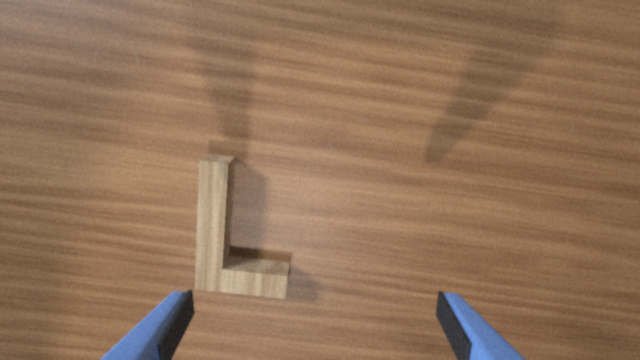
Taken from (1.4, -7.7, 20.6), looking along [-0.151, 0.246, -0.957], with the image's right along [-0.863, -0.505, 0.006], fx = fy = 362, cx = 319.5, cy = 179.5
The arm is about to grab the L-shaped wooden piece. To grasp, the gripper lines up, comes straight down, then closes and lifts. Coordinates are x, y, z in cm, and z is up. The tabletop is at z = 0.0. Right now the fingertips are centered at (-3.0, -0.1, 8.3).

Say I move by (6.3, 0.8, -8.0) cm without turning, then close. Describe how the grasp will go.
It's held firmly, and lifts cleanly.

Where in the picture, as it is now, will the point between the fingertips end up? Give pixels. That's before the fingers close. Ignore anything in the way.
(217, 182)

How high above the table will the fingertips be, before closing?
0.3 cm

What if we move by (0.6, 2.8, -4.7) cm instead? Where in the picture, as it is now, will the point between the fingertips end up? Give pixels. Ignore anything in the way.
(280, 282)
